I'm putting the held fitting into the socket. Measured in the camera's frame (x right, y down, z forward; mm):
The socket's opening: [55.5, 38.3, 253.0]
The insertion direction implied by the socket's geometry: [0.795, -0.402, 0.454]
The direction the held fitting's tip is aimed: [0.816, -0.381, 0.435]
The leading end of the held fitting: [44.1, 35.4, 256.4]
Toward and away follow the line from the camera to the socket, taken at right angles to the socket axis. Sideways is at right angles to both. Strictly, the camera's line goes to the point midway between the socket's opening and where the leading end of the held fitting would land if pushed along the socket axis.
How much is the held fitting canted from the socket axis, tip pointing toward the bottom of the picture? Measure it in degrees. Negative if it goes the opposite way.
2
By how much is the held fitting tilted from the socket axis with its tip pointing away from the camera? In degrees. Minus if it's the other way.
-1
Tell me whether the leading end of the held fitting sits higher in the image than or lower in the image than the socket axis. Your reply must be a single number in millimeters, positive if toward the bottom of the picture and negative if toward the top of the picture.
-9.3
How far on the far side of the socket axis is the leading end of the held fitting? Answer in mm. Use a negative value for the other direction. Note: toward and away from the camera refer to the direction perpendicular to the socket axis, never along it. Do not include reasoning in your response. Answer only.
4.9
